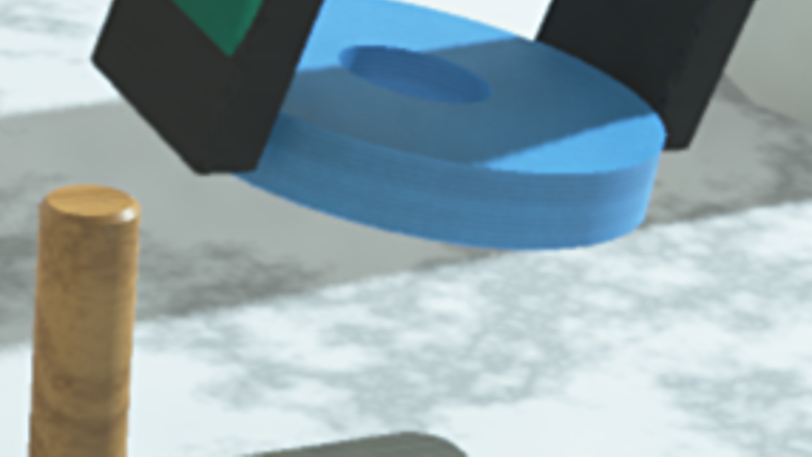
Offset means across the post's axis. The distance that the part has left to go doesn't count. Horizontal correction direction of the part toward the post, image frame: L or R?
L
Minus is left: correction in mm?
-29 mm
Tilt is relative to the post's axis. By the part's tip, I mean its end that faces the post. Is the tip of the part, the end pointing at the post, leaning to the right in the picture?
No
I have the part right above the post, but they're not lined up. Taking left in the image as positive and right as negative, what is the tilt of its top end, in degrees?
-10°
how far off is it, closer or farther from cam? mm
closer, 21 mm
